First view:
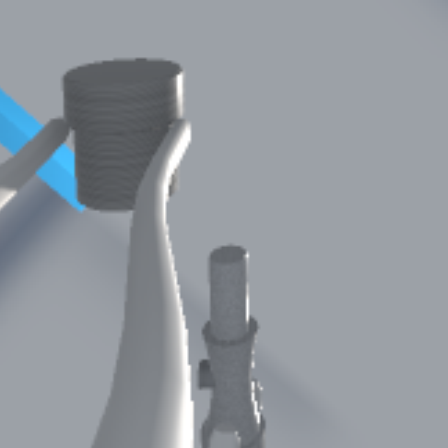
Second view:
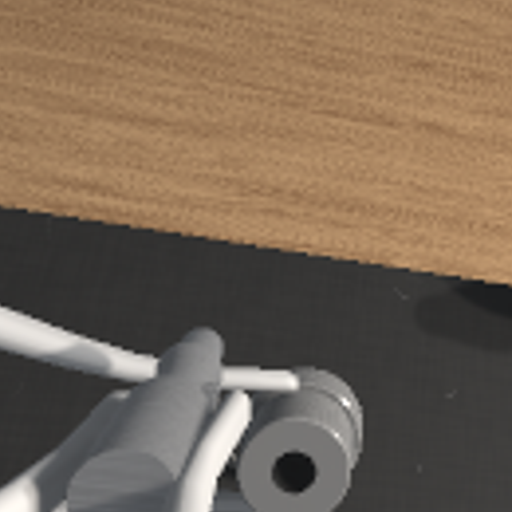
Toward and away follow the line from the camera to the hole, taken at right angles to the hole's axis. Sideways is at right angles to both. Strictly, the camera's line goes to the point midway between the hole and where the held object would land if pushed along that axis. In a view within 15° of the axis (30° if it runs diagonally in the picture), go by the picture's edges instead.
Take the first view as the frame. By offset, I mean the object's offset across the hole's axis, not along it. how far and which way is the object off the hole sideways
17.3 mm right
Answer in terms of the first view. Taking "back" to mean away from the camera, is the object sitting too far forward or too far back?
too far forward
